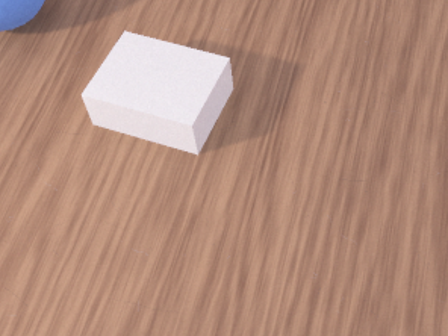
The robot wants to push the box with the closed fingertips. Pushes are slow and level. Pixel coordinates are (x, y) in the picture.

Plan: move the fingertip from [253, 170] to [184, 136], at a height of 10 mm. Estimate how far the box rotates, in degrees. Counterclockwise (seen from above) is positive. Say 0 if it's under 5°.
-11
